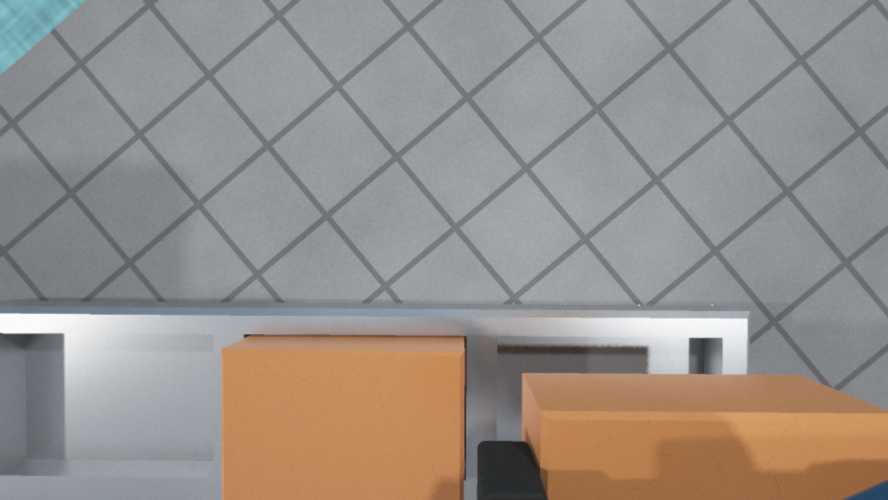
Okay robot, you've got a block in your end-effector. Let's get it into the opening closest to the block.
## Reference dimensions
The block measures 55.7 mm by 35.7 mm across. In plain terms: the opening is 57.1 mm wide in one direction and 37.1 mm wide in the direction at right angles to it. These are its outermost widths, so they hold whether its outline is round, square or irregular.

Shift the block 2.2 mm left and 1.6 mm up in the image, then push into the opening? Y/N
Yes. It's already straight, so go ahead.
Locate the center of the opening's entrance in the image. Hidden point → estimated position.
[609, 409]
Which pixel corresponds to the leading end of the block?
[657, 459]
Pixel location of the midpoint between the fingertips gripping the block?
[683, 488]
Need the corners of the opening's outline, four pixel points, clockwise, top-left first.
[497, 336], [723, 337], [720, 483], [496, 480]
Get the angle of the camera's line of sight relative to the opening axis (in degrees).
26.0
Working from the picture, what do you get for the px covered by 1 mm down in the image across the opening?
3.9
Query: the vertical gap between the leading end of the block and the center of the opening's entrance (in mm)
23.6
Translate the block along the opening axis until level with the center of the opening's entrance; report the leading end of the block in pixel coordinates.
[617, 415]
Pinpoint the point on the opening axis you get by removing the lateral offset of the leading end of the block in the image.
[646, 451]
